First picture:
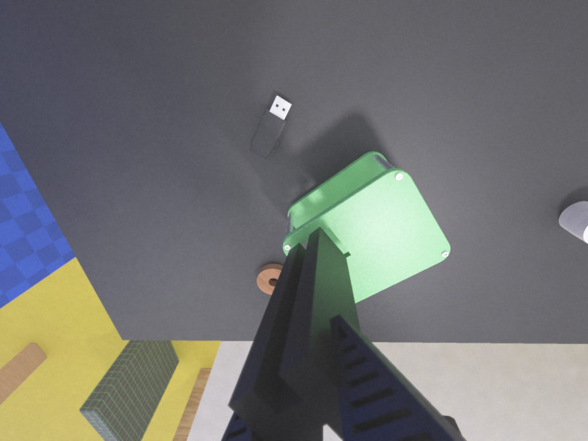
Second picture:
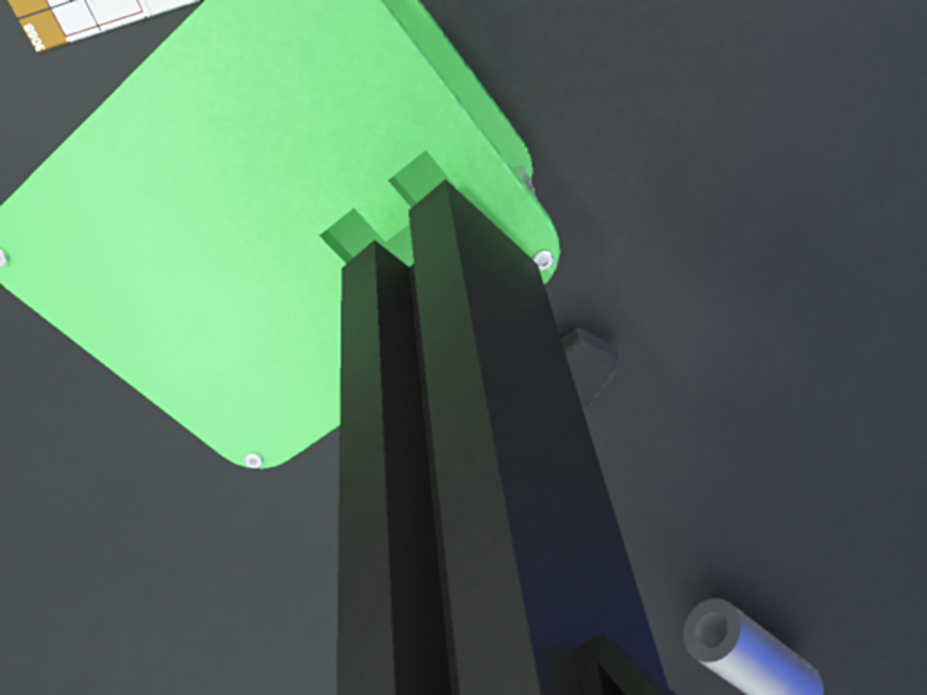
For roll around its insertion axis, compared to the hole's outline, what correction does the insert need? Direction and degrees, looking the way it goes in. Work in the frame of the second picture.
Clockwise 4°
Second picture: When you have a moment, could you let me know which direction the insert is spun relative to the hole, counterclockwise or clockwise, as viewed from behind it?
Counterclockwise
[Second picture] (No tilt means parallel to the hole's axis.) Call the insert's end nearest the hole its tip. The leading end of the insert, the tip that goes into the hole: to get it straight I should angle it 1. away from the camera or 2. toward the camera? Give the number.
1
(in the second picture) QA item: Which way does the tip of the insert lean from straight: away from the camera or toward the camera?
The tip leans 12° toward the camera.
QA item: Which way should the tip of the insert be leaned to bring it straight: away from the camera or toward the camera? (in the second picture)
The tip should be leaned 12° away from the camera.
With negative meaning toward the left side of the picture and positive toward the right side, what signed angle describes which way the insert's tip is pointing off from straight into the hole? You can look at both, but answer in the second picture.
-6°
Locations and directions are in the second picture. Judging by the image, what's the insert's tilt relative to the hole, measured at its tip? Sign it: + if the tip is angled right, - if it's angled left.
-6°
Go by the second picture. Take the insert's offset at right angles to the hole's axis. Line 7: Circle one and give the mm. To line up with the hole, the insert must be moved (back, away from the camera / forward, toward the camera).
Forward, toward the camera, 1.6 mm
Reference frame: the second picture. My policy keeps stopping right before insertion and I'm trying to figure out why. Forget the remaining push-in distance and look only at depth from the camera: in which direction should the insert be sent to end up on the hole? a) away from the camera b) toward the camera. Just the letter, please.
b
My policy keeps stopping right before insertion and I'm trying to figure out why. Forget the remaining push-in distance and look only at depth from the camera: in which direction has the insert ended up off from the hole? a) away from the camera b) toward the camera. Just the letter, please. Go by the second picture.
a
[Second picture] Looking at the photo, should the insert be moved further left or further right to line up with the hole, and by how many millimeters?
Further left, 4.9 mm
